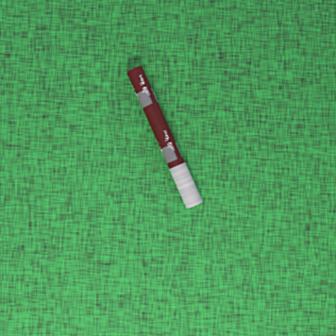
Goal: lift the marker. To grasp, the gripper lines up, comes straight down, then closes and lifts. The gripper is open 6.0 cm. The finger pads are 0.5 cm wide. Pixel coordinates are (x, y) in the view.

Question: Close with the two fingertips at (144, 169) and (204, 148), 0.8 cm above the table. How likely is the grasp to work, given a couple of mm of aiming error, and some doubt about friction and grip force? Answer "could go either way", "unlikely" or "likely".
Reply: likely
